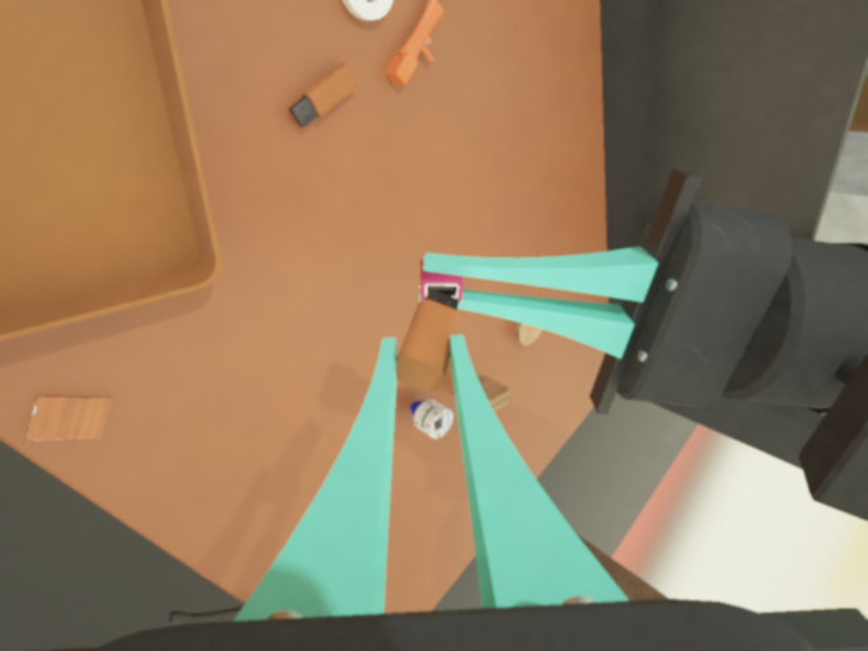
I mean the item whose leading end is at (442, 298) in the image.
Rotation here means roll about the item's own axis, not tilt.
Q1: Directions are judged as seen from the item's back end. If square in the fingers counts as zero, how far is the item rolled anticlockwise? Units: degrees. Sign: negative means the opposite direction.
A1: -20

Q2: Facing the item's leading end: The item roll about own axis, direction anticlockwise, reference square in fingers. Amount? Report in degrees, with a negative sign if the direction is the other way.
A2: +20

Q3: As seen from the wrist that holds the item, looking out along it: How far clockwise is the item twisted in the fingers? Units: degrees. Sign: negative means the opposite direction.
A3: +20

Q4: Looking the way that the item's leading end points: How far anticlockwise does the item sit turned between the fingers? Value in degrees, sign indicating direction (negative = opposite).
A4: -20
